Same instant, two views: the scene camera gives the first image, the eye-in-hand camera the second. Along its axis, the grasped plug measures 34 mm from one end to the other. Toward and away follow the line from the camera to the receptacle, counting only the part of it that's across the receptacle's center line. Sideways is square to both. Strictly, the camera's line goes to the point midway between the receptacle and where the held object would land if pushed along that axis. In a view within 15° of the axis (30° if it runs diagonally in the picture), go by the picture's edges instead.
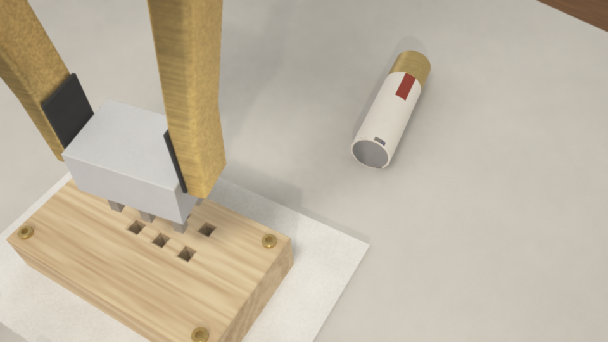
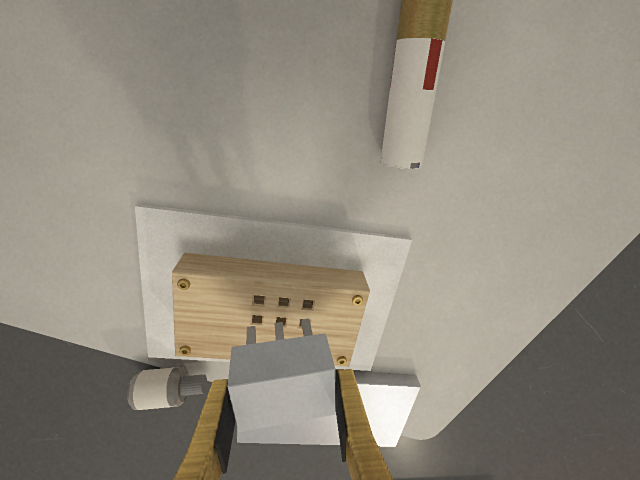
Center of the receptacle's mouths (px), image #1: (171, 227)
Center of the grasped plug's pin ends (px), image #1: (158, 204)
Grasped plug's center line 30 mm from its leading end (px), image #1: (140, 149)
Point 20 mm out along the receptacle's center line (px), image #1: (157, 193)
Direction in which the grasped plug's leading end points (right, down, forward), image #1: [-0.03, 0.61, 0.79]
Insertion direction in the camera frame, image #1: [0.05, 0.65, 0.76]
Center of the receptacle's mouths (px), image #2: (282, 312)
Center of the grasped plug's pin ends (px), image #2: (280, 335)
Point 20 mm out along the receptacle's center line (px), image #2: (280, 341)
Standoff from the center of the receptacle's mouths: 1.52 cm
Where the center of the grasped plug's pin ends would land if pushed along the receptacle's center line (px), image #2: (281, 314)
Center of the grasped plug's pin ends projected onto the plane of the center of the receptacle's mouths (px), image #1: (168, 228)
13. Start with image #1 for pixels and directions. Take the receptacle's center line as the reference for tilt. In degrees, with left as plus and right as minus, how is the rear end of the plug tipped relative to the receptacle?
-3°
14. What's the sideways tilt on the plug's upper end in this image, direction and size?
Right, 3°
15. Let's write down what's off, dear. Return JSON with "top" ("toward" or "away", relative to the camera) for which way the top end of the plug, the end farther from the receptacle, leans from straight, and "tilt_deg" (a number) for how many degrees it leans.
{"top": "toward", "tilt_deg": 5}
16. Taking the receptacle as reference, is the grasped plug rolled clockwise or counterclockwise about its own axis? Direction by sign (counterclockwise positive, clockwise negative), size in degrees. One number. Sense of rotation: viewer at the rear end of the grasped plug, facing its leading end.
11
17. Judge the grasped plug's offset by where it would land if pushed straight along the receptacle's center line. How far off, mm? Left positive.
1.1 mm
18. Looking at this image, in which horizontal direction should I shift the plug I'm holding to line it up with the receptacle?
To the right.
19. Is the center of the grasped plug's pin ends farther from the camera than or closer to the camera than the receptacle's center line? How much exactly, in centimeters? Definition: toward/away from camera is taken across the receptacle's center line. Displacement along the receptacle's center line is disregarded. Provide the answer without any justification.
Closer, 0.02 cm
